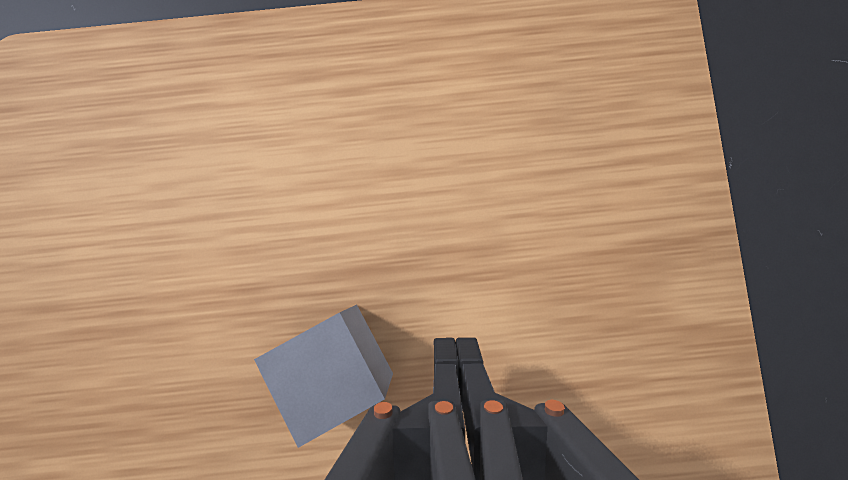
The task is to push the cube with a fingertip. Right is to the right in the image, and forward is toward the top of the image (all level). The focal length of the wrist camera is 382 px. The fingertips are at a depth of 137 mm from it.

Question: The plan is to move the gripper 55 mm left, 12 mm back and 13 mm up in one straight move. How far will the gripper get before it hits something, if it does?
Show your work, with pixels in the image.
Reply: Path of the gripper's tip: [455, 361] to [287, 409]
Height above the table: 27 mm to 40 mm
After 18 mm, a finger hits the cube at [384, 399].
Answer: About 18 mm

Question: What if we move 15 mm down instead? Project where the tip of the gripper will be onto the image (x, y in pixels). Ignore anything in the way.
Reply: [452, 352]

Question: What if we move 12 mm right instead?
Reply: [488, 361]

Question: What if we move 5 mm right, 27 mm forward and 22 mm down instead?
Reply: [461, 282]

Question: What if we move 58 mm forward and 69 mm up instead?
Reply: [481, 131]
